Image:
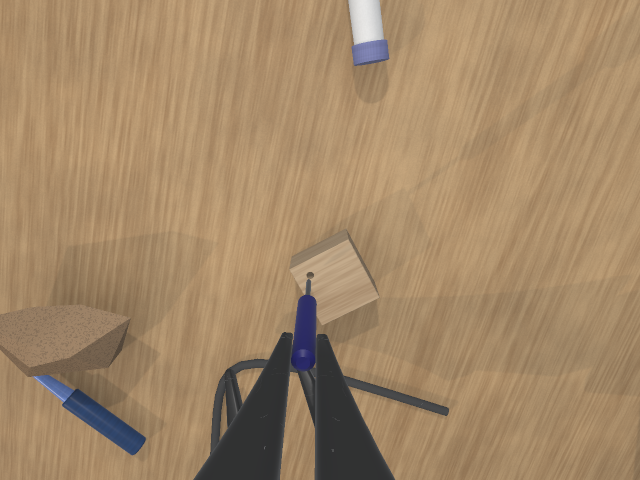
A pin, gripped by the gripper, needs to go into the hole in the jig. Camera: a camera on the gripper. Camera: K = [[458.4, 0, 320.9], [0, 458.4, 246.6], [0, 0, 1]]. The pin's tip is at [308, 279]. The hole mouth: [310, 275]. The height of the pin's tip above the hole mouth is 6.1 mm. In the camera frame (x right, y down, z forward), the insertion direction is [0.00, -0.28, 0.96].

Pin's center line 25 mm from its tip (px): [307, 296]
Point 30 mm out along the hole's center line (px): [309, 295]
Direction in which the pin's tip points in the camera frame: [0.00, -0.28, 0.96]
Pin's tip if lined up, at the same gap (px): [310, 279]
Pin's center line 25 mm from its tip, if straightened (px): [307, 296]
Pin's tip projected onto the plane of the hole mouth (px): [309, 275]

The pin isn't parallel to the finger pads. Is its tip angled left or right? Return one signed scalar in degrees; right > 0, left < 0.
0.5

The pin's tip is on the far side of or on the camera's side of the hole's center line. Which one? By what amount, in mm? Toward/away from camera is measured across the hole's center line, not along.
0 mm
